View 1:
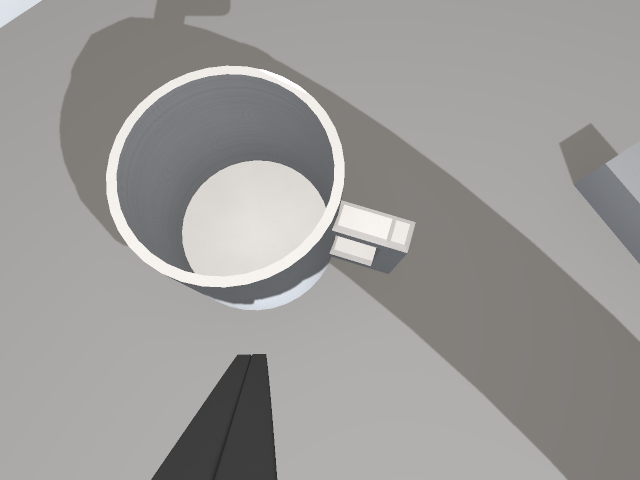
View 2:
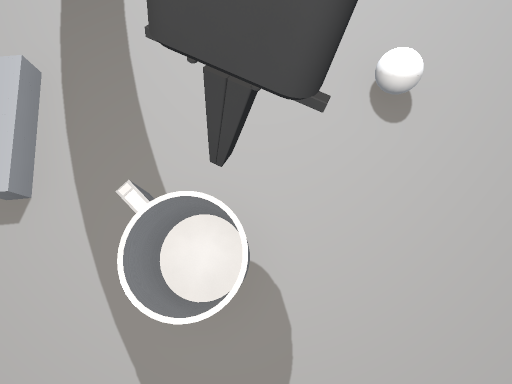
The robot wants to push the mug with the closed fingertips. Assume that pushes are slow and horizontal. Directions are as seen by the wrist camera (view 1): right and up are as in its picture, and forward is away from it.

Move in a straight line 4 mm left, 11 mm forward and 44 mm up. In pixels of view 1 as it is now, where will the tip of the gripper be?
(245, 235)

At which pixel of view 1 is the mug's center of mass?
(259, 214)

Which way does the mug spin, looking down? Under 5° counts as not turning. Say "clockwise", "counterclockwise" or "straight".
straight
